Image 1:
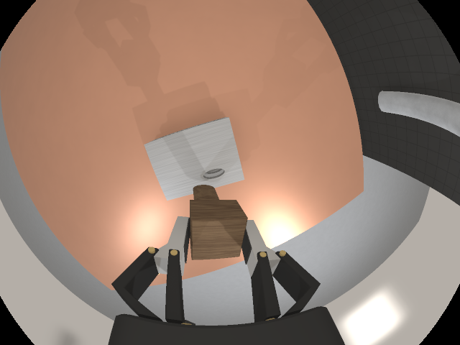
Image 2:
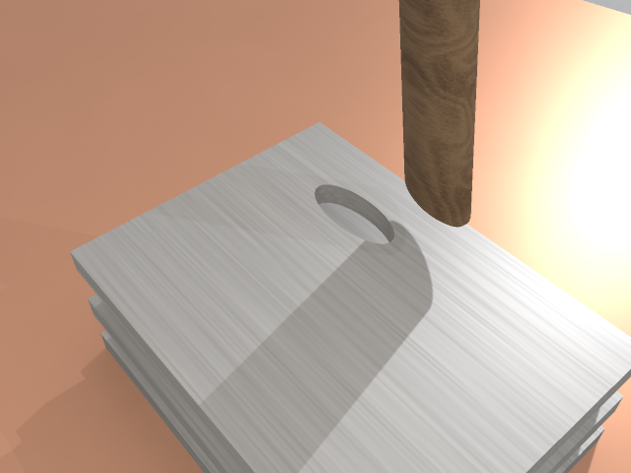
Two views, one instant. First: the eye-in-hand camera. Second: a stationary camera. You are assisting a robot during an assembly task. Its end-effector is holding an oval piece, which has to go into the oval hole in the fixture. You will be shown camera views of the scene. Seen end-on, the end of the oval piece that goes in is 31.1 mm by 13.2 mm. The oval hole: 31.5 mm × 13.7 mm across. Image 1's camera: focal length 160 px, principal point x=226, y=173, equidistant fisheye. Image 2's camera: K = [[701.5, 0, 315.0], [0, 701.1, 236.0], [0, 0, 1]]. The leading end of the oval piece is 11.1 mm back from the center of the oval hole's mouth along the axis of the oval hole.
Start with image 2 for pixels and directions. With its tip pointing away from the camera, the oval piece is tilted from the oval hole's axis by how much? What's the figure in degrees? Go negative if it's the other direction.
-5
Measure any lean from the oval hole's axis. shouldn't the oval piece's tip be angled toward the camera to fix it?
no
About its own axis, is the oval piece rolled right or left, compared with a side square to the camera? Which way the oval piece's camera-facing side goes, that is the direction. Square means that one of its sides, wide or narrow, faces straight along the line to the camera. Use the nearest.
right
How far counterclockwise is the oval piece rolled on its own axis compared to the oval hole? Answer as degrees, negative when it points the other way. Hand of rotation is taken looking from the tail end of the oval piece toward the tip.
-21
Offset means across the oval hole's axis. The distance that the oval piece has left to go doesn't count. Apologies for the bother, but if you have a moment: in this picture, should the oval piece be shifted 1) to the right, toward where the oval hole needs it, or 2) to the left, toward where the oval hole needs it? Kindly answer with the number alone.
2
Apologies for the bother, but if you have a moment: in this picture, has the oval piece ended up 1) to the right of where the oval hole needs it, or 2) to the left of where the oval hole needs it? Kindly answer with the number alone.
1
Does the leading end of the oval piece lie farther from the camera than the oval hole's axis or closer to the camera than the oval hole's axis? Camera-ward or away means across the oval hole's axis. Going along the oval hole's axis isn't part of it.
closer
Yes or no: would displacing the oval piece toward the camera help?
No
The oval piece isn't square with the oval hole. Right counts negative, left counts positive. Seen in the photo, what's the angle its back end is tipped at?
6°
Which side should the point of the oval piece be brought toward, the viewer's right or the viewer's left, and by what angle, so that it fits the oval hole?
The viewer's left, 6°
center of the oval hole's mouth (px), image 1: x=213, y=173
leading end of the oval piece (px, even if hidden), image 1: x=203, y=188
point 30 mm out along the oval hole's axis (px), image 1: x=214, y=182
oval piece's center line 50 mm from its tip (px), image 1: x=208, y=206
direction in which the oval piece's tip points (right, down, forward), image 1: [-0.23, -0.30, 0.93]
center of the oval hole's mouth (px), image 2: x=353, y=212
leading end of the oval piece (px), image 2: x=436, y=197
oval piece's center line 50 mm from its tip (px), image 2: x=436, y=25
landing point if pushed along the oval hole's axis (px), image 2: x=431, y=226
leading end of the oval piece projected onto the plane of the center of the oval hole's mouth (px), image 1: x=204, y=185
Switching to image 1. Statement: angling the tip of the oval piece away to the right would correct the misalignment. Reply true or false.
true
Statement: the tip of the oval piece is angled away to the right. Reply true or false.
false
